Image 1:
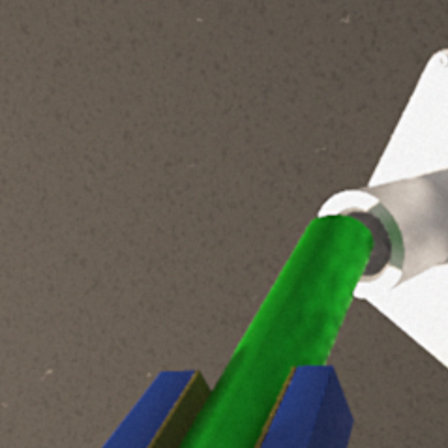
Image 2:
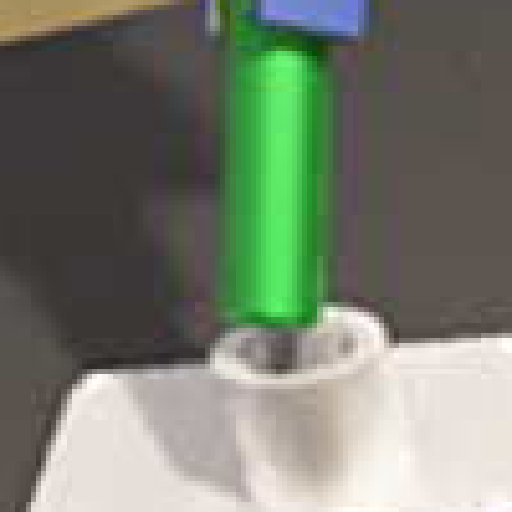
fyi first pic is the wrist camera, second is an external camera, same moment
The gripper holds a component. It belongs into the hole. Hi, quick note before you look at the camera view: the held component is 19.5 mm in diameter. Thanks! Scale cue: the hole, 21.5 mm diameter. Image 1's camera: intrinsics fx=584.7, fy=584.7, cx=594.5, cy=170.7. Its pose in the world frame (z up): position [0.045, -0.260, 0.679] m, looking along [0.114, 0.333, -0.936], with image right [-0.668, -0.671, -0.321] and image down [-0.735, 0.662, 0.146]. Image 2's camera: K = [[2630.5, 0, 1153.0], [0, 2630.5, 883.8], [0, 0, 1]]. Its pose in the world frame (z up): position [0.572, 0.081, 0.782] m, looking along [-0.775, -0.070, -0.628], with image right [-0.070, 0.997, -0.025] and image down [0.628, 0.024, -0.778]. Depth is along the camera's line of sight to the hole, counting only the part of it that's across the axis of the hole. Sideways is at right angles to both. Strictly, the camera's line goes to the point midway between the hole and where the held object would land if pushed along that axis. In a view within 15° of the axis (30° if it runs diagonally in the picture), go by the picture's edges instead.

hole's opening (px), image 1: [358, 245]
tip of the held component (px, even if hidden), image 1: [342, 235]
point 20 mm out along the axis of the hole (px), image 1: [309, 264]
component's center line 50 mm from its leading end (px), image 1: [274, 372]
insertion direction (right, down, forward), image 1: [0.32, -0.15, 0.94]
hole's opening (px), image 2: [298, 346]
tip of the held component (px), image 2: [270, 327]
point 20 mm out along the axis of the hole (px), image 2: [275, 255]
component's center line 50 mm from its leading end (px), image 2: [277, 72]
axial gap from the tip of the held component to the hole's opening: 6 mm
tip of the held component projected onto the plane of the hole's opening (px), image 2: [277, 354]
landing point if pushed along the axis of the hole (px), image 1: [356, 230]

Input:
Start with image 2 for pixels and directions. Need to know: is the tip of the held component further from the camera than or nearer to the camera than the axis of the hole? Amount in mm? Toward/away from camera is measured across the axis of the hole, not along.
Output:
nearer, 2 mm

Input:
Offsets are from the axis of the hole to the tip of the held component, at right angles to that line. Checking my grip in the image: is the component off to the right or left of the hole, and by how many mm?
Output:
Left, 4 mm

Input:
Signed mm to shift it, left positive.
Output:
-4 mm

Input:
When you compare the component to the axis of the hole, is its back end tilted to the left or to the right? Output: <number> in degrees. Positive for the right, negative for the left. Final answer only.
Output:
16

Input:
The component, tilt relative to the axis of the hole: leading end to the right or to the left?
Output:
left

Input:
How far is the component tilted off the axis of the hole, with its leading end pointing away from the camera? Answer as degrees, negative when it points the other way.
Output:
-28

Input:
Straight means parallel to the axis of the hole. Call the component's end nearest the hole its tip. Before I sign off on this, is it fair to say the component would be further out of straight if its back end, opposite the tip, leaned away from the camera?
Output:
Yes

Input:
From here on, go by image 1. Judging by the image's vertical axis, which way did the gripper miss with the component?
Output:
Up

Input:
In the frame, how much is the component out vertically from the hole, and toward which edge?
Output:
5 mm, toward the top edge
